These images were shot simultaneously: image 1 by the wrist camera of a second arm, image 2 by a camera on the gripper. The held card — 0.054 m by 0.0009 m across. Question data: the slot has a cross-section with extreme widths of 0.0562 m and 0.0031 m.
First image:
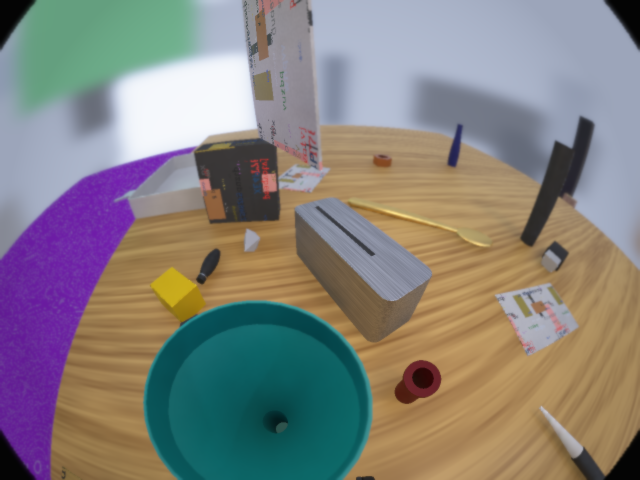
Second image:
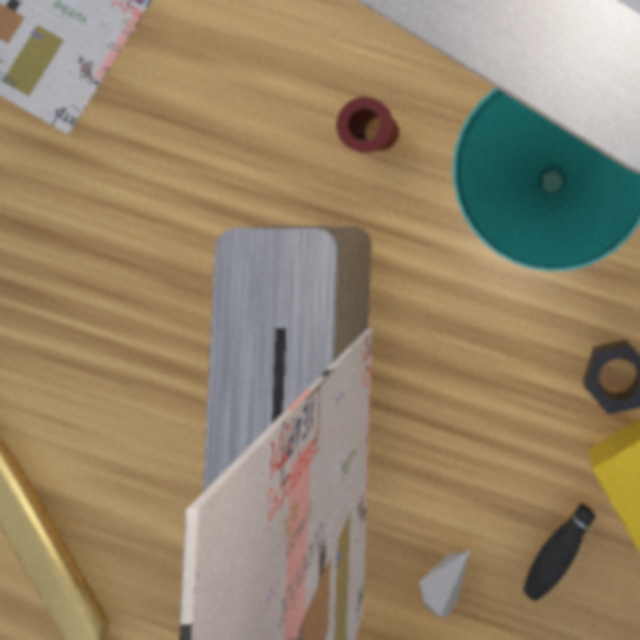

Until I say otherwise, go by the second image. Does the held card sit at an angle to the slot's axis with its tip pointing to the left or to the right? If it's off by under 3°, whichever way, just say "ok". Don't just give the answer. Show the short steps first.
Tip at (365, 468)
50 mm back along its center line: (299, 613)
If it were straight, that would be at (260, 614)
The difference has a component of 38.3 px to the right
At about 8.03 px/mm, that's 38.3 / 8.03 = 4.8 mm
Its rear end leans asin(4.8 / 50) = 6° that way, so its tip points to the left
So: left
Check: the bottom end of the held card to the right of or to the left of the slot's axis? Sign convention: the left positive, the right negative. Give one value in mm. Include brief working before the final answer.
Tip at (365, 468), slot at (276, 433)
Gap along the axis ≈ 52.1 mm
Pushed straight in, it lands at (416, 398)
Its miss has a component of 138.7 px to the right
Scale that way ≈ 3.7 px/mm
Offset = 138.7 / 3.7 = 37.5 mm
So: -37.5
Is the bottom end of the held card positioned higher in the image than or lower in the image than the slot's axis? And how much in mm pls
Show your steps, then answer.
Tip at (365, 468), slot at (276, 433)
Gap along the axis ≈ 52.1 mm
Pushed straight in, it lands at (416, 398)
Its miss has a component of 35.9 px toward the top of the picture
Scale that way ≈ 3.8 px/mm
Offset = 35.9 / 3.8 = 9.4 mm
So: 9.4 mm higher
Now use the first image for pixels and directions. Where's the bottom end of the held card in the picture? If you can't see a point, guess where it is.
(282, 149)
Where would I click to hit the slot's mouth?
(341, 227)
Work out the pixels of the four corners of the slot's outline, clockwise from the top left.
(314, 207), (318, 206), (375, 254), (371, 256)
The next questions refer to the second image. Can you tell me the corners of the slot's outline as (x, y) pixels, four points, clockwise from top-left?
(275, 327), (286, 328), (277, 542), (266, 541)
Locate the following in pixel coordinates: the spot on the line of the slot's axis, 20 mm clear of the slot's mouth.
(244, 459)
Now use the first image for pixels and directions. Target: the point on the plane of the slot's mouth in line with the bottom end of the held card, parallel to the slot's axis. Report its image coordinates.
(288, 259)
